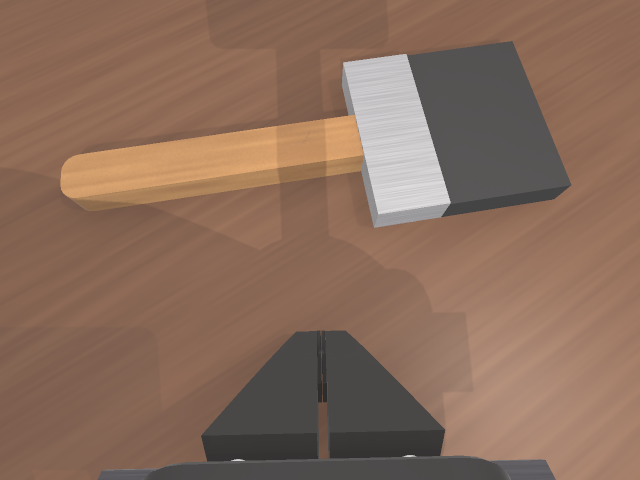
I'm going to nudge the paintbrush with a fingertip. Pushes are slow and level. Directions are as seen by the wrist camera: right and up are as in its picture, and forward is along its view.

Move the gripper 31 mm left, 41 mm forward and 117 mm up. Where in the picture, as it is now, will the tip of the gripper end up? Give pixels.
[249, 44]

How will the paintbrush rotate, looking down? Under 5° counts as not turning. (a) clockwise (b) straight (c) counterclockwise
a

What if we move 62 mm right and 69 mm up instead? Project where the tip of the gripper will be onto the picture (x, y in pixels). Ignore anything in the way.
[510, 131]

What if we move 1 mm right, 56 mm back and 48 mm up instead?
[328, 161]

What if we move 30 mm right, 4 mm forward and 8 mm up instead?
[408, 312]

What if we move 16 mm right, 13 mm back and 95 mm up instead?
[374, 33]

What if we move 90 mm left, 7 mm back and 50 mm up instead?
[31, 184]
